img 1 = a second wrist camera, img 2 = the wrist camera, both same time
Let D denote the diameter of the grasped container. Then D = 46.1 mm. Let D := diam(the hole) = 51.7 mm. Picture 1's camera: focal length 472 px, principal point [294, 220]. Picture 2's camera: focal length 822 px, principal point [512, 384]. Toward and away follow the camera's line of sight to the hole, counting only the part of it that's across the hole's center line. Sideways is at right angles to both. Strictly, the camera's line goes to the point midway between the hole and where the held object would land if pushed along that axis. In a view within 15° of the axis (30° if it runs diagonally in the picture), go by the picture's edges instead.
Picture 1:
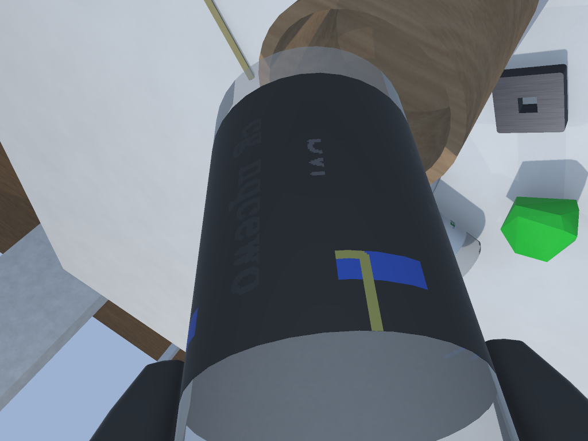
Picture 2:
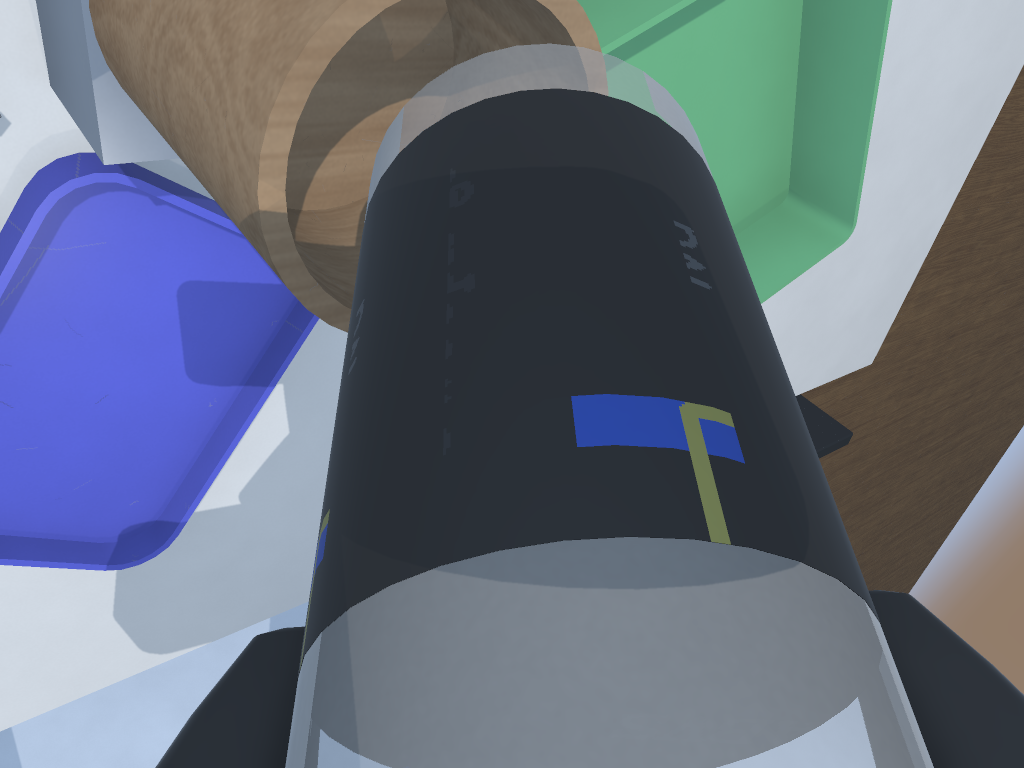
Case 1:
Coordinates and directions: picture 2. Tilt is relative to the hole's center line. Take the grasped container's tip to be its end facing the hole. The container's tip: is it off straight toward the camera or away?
Away, by 22°.
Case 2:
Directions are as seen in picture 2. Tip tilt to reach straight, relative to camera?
22° toward the camera.
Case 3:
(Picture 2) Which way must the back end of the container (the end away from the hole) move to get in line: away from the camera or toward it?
Away from the camera
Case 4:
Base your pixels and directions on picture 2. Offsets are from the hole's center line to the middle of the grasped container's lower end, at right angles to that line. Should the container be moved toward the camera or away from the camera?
toward the camera
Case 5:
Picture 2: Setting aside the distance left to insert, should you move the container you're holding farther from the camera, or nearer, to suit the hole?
Nearer
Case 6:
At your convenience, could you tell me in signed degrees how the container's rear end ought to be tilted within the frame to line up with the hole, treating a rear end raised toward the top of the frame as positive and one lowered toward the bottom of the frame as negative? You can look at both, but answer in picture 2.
+25°
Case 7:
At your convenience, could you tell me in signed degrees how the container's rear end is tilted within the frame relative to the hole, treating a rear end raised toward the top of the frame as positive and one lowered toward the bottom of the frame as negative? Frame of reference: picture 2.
-25°
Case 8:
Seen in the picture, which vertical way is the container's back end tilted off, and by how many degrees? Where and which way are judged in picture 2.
Down, 25°
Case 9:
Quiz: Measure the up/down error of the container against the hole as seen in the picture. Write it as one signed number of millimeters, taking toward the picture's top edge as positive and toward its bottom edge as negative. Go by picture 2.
+3.8 mm
